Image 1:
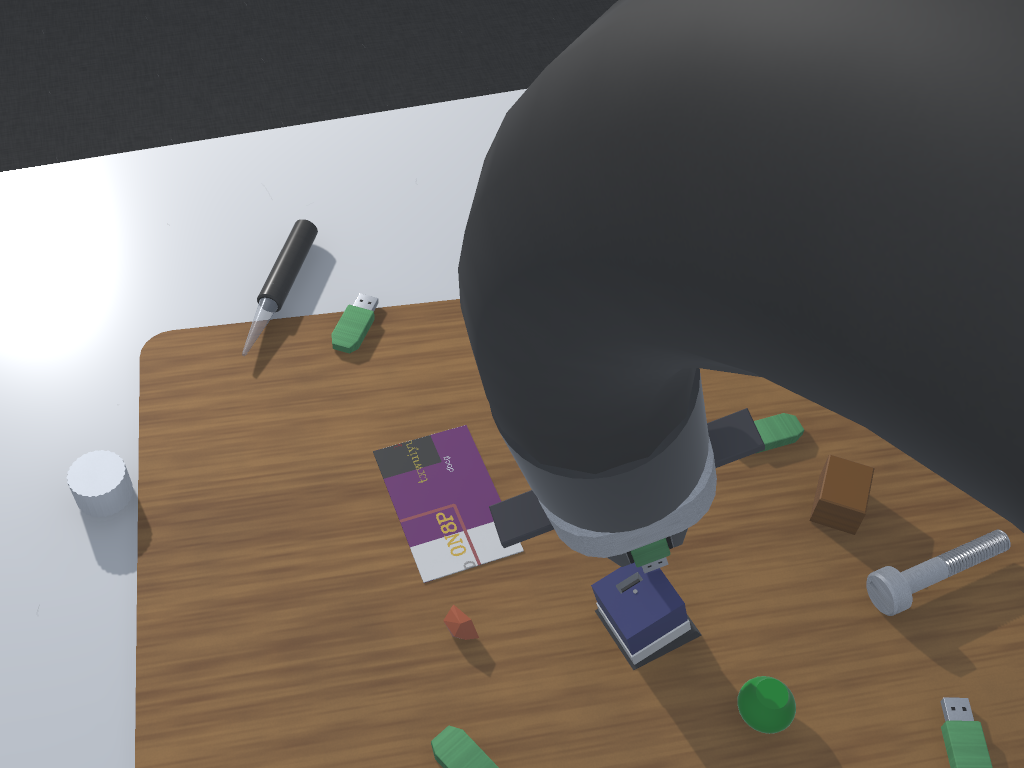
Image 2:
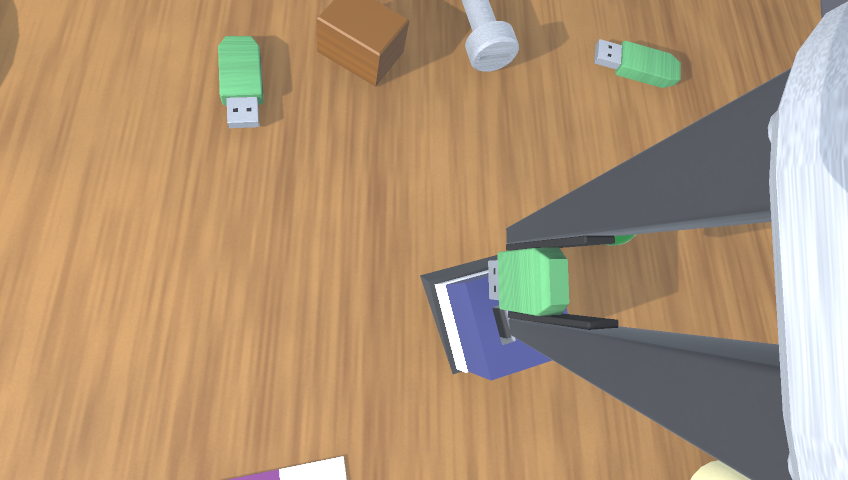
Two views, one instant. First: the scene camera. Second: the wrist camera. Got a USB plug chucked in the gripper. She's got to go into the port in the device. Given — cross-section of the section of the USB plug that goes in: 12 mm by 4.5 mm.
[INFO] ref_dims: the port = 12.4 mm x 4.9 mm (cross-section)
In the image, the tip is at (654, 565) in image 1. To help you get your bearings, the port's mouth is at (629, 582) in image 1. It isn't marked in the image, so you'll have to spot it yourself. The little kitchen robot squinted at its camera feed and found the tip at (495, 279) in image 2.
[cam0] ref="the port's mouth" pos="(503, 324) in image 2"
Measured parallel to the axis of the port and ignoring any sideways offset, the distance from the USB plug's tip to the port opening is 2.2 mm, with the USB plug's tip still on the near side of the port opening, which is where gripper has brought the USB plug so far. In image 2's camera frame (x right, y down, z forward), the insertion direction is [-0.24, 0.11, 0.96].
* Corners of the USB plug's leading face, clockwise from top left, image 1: (641, 565), (665, 556), (668, 564), (644, 573)
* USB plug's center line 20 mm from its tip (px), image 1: (648, 547)
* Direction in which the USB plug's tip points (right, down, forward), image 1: [0.24, 0.52, 0.82]
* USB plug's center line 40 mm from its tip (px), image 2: (553, 281)
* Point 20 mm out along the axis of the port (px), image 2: (531, 327)
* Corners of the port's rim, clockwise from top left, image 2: (491, 307), (505, 303), (515, 341), (502, 345)
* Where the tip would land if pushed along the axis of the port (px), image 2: (492, 279)
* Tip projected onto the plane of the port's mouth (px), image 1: (655, 566)
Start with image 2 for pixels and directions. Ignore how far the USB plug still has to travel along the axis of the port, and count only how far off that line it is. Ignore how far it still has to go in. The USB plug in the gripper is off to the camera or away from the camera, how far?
To the camera, 4 mm.
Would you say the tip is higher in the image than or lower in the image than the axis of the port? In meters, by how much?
Higher, 0.014 m
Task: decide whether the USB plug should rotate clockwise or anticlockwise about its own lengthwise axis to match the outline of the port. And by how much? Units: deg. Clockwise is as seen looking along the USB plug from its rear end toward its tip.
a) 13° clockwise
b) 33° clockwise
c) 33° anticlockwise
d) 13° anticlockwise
d
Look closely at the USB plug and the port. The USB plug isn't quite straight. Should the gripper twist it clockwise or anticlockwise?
anticlockwise
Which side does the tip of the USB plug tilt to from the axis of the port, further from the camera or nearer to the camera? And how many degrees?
Further, 1°
